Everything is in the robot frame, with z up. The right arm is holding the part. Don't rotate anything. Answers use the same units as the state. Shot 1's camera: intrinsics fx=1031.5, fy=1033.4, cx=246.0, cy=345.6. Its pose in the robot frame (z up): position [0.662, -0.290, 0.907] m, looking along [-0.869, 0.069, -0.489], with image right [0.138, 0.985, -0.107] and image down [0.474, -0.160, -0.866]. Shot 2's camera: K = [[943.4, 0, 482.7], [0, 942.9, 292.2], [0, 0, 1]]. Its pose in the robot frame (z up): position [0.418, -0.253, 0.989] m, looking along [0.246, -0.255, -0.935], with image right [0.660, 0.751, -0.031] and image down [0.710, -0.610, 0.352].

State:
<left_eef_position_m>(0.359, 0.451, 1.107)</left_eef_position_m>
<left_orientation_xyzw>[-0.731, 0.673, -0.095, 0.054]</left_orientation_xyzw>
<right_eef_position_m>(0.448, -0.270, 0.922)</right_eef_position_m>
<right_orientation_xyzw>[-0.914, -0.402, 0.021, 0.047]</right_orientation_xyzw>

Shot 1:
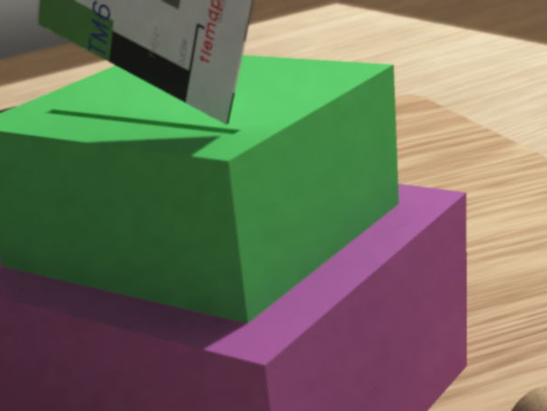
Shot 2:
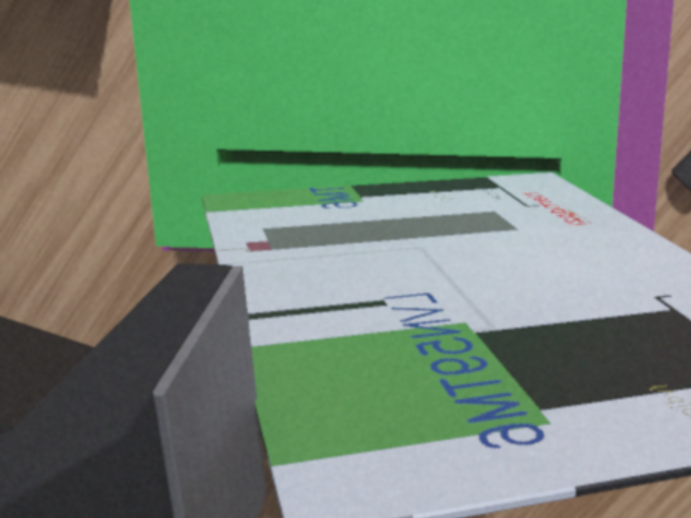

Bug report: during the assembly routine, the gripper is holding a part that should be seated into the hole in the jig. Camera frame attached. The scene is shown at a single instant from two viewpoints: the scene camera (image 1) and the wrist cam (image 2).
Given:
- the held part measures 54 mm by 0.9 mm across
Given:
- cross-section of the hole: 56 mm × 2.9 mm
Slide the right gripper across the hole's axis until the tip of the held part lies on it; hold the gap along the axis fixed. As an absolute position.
(0.446, -0.270, 0.922)
